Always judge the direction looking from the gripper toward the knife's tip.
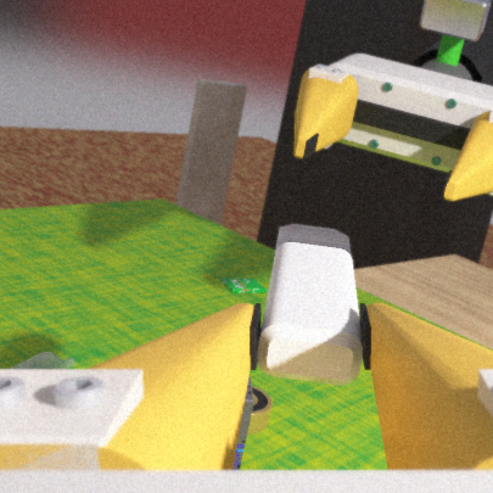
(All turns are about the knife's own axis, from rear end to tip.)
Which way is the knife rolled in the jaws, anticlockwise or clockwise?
Clockwise
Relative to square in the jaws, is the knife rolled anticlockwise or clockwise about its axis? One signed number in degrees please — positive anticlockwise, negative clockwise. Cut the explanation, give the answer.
-8
